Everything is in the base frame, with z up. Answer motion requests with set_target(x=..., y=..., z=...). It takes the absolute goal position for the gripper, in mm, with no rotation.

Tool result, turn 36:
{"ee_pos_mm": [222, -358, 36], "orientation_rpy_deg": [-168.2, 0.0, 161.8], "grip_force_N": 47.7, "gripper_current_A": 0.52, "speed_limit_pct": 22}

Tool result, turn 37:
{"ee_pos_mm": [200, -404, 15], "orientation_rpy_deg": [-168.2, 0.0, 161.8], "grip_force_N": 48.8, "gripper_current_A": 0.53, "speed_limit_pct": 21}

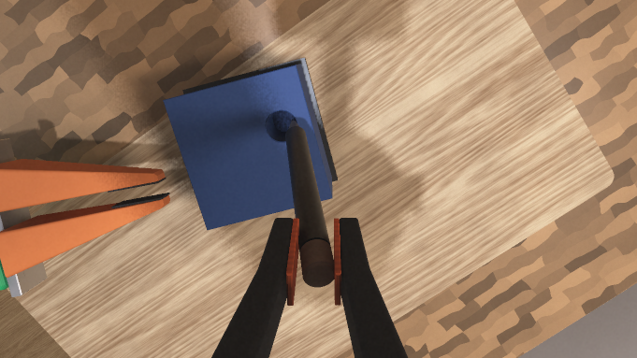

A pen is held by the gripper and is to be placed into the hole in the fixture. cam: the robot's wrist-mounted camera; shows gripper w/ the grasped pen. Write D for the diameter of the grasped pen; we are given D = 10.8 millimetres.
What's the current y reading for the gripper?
-404

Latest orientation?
[-168.2, 0.0, 161.8]

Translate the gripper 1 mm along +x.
set_target(x=201, y=-404, z=15)

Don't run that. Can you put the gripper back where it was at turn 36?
set_target(x=222, y=-358, z=36)
